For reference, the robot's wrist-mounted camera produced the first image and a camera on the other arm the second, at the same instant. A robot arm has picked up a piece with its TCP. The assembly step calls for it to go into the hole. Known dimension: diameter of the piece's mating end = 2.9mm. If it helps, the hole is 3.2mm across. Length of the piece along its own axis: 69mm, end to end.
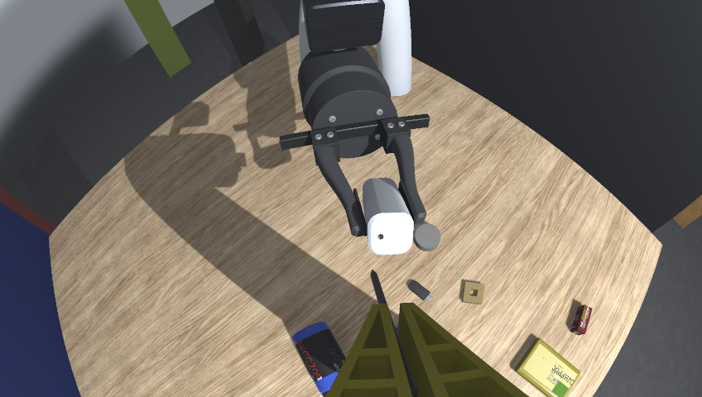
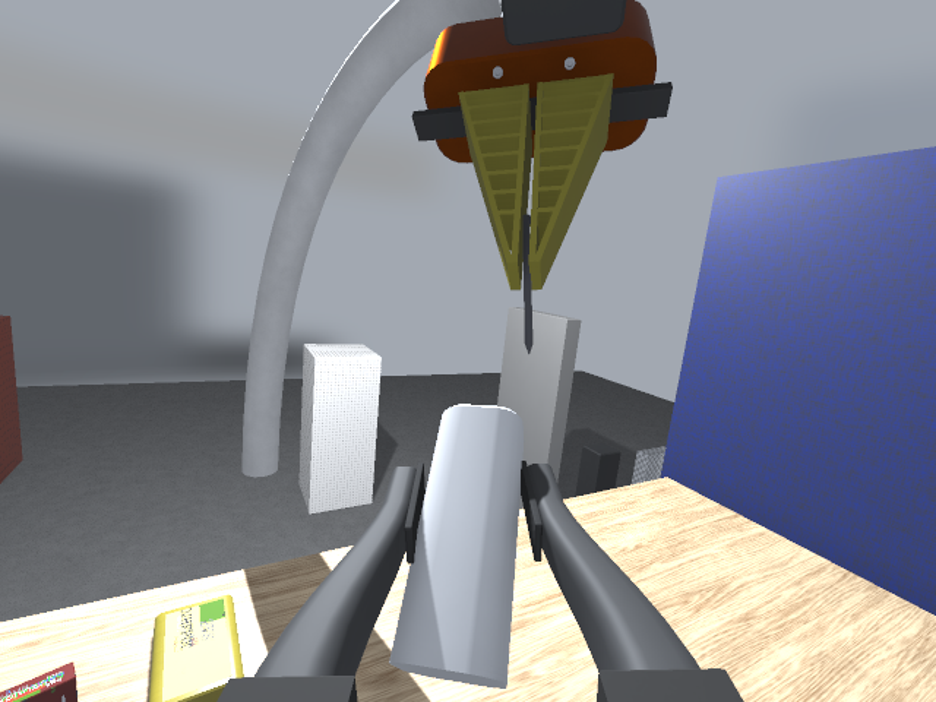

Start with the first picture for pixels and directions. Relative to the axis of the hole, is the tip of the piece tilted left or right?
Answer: Left

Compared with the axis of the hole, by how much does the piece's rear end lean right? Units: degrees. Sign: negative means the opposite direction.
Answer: 5.0

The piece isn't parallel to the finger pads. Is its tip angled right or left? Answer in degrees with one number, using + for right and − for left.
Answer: -3.8

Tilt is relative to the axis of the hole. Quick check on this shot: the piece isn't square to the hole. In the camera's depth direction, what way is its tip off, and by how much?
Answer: Away from the camera, 6.2°

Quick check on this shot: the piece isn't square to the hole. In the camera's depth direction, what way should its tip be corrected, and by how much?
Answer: Toward the camera, 6.2°

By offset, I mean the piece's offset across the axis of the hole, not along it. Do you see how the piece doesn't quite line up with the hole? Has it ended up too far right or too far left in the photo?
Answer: It's ended up too far left.
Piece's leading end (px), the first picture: [372, 270]
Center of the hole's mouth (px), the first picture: [380, 236]
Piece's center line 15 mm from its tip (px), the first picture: [377, 287]
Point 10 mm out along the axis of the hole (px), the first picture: [382, 246]
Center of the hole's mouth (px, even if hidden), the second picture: [502, 426]
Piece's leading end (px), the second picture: [529, 354]
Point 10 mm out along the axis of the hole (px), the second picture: [505, 399]
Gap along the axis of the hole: 0.0291 m
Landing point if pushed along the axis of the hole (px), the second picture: [523, 428]
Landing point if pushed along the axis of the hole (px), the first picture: [368, 237]

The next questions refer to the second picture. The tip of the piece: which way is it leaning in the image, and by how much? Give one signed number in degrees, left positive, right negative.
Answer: -4.6°

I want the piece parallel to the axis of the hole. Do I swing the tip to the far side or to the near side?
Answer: Near side

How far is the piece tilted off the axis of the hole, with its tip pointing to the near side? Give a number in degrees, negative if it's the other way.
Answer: -6.5
